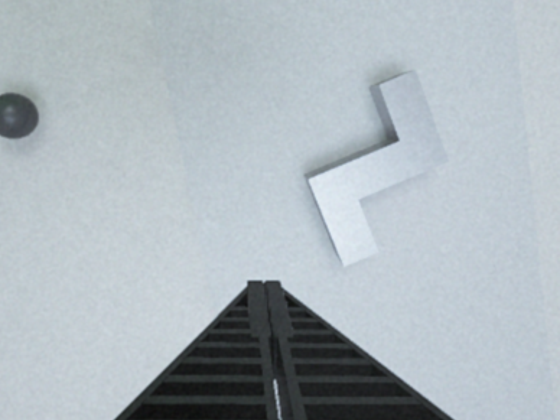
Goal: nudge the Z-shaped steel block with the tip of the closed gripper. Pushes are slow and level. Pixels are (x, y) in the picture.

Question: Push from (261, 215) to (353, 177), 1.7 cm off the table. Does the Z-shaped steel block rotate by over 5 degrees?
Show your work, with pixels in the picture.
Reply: In the picture, it goes mostly right.
The center of mass is at (373, 168).
The push's line passes through the center of mass.
Pushing right, through the center of mass, slides it with almost no turn.
Answer: No
